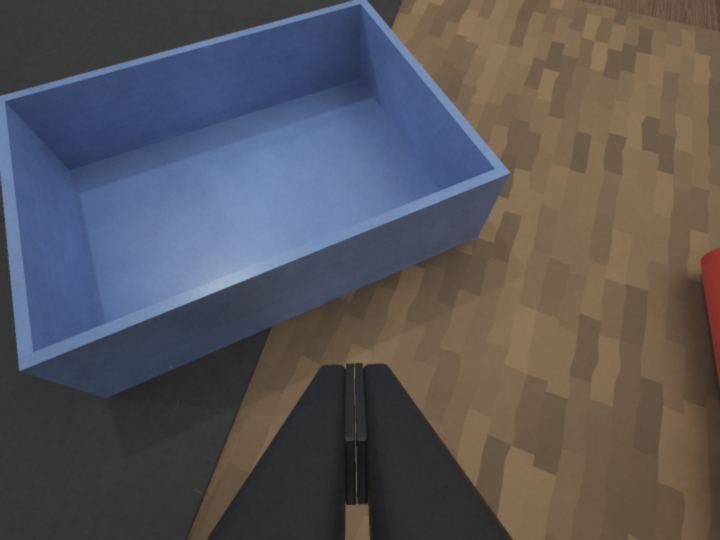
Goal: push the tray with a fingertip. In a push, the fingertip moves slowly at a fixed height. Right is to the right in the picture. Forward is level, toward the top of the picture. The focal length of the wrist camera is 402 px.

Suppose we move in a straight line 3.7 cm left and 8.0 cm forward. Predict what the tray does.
It slides along with almost no turn.

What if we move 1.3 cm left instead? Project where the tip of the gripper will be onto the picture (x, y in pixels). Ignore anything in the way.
[309, 389]

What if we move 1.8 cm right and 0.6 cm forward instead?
[417, 367]

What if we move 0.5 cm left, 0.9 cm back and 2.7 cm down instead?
[338, 433]
